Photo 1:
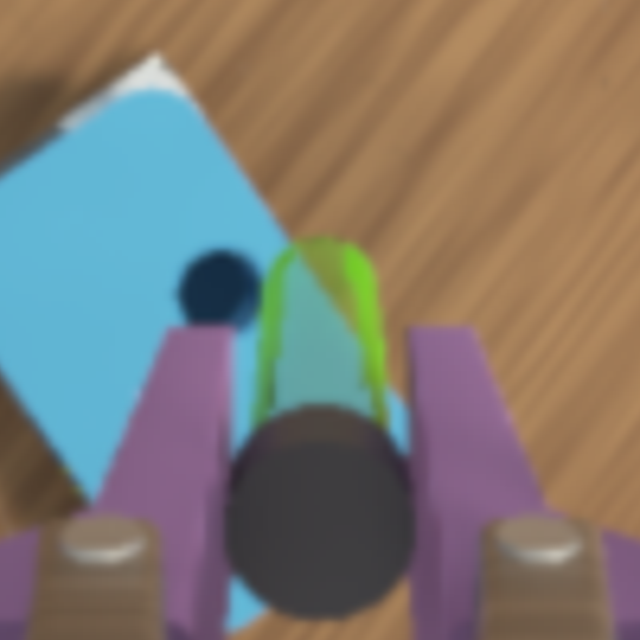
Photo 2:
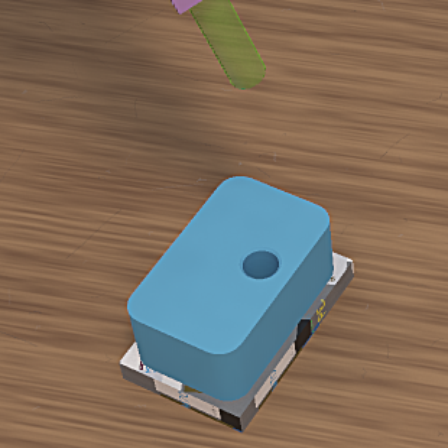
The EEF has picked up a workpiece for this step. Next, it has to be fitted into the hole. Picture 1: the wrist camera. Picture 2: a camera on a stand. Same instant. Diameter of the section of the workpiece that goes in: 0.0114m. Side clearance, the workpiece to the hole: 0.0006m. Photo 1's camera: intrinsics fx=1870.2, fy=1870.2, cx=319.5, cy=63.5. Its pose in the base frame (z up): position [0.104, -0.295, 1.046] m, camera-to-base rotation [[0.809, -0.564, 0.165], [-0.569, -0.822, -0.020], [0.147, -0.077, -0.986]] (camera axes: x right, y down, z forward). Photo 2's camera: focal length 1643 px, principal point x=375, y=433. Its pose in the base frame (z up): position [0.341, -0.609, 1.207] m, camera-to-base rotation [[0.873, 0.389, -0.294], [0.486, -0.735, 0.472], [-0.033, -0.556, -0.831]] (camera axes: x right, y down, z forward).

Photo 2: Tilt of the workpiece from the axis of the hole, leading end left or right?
Right
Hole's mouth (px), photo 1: x=221, y=294
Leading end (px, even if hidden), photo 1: x=319, y=289
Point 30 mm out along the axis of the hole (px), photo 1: x=243, y=304
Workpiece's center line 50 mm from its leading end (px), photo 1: x=319, y=500
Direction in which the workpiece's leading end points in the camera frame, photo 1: [0.00, -0.19, 0.98]
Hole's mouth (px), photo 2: x=260, y=263
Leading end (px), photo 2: x=249, y=76
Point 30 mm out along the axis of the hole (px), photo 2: x=252, y=204
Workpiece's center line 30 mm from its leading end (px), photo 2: x=207, y=2
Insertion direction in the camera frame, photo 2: [0.03, 0.56, 0.83]
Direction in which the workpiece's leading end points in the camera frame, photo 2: [0.33, 0.53, 0.78]
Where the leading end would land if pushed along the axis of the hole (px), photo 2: x=273, y=262
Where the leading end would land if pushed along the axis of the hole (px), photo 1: x=232, y=264
